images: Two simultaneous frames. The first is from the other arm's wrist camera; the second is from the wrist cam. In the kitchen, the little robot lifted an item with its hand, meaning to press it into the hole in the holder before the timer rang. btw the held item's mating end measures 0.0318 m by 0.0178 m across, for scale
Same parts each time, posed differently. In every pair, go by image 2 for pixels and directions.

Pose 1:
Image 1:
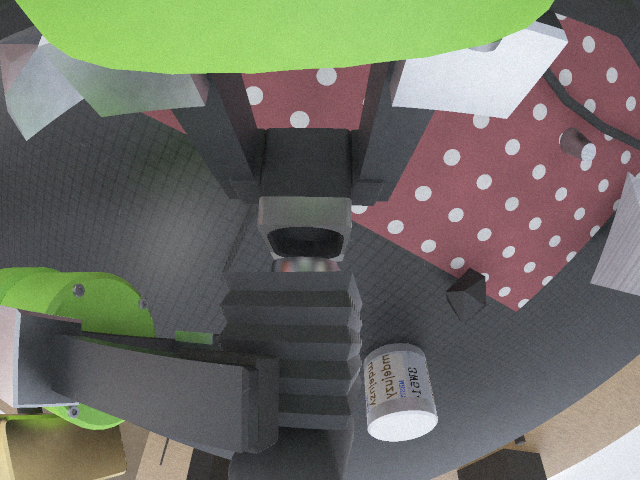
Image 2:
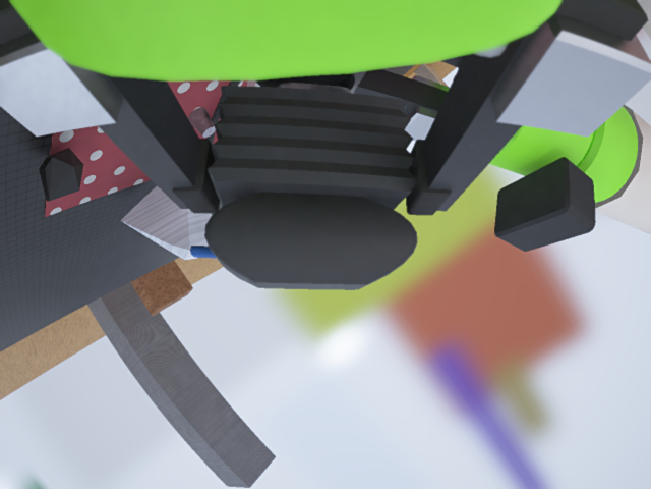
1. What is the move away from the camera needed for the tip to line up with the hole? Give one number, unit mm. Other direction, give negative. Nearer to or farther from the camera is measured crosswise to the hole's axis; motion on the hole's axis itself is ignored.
-2.1
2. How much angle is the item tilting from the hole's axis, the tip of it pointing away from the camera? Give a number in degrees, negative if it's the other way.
0.0
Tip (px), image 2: (312, 99)
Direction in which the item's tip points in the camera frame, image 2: [0.00, -0.97, 0.24]

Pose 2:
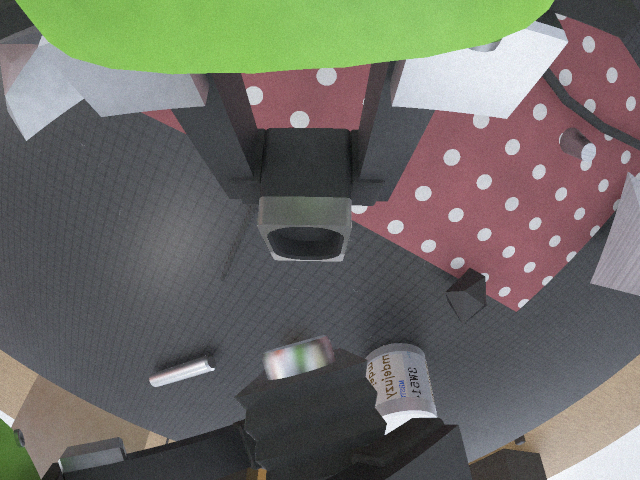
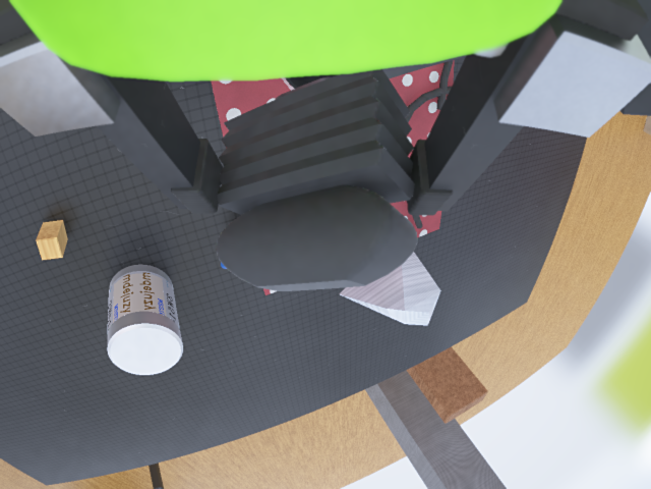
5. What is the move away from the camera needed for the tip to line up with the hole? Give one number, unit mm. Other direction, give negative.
+3.6
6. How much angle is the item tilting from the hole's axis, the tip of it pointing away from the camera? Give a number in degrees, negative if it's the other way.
-14.2
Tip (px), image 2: (314, 99)
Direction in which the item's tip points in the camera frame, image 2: [0.01, -0.97, 0.25]

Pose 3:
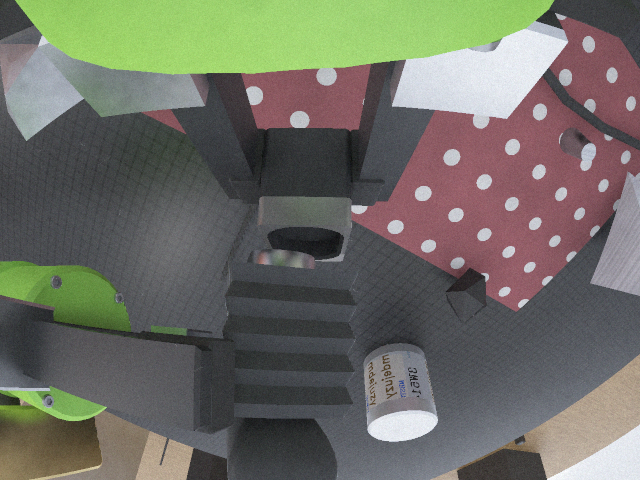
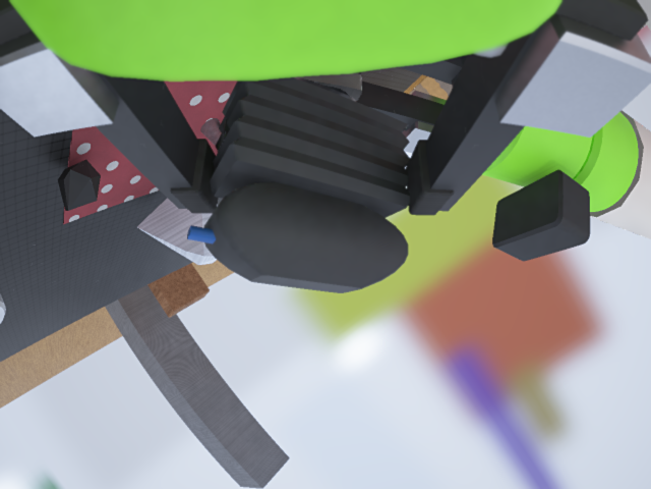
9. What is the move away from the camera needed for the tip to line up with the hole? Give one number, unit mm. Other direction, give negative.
+7.0
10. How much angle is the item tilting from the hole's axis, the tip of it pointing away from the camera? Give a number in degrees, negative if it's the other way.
+1.8
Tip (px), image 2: (316, 101)
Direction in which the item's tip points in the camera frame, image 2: [0.03, -0.96, 0.28]

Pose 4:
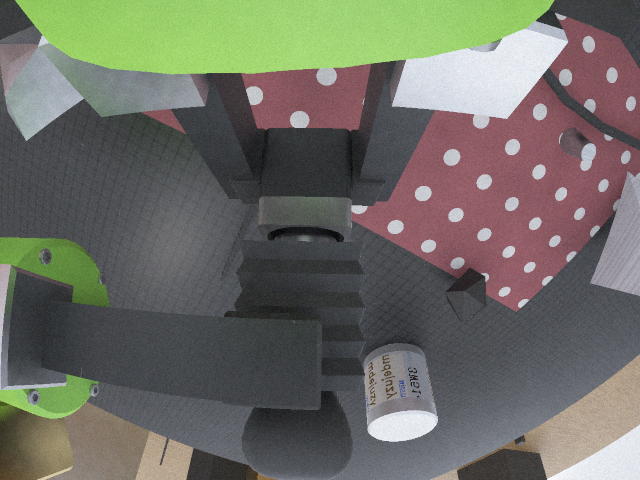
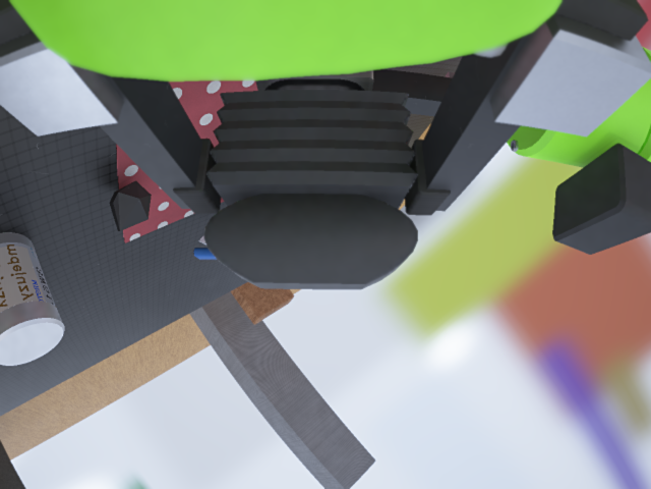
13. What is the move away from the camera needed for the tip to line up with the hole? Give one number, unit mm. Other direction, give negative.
0.0
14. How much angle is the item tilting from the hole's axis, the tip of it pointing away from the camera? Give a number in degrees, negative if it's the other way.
0.0
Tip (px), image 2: (314, 99)
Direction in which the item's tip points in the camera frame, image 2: [0.01, -0.97, 0.25]
